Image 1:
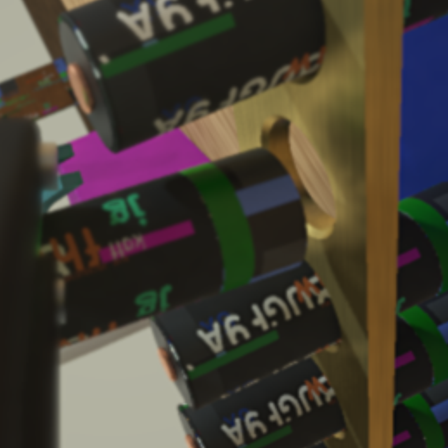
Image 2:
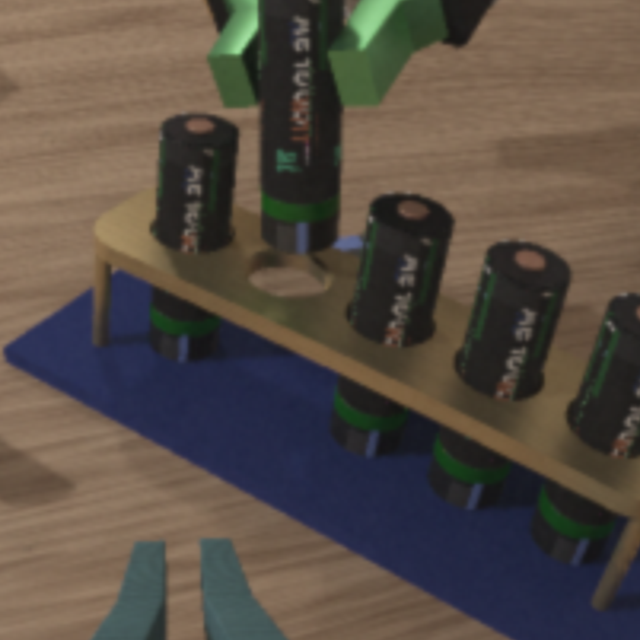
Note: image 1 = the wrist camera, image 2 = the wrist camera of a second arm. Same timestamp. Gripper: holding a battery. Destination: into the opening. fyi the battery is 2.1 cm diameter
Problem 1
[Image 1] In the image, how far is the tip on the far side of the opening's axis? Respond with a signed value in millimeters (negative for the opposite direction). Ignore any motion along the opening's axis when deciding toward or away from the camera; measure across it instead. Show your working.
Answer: Image 1: tip at [274, 207], opening at [295, 177]
Image 2: tip at [299, 235], opening at [288, 272]
Let g be the gap along the axis, d the offset away from image 1's camera, and s the offset downward in image 1
s ≈ 3.2 mm
In image 1 it looks 4.9 mm out along the axis: 0.92 g + 0.39 d - 0.01 s = 4.9
In image 2 it looks 10.2 mm out along the axis: 0.84 g - 0.53 d + 0.12 s = 10.2
Solving: g = 7.9 mm, d = -6.0 mm
So: -6.0
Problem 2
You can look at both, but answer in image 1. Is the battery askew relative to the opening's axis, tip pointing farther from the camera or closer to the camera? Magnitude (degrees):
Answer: Farther, 4°
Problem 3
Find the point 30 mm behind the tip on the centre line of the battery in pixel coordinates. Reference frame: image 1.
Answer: [106, 262]
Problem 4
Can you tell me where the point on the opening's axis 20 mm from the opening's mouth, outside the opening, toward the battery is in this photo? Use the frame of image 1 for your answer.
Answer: [194, 221]
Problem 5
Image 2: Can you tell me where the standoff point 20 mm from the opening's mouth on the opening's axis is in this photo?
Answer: [296, 207]
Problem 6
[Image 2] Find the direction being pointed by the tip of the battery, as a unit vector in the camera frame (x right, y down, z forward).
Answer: [0.08, 0.77, 0.63]
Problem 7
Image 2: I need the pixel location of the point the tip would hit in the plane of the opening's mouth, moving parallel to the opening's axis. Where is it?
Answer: [296, 260]
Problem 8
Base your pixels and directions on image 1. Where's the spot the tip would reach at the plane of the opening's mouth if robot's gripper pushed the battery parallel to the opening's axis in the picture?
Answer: [316, 188]
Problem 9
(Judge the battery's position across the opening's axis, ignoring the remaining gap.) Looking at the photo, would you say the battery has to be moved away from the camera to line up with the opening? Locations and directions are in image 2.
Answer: No
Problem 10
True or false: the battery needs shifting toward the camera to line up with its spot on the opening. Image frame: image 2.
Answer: True
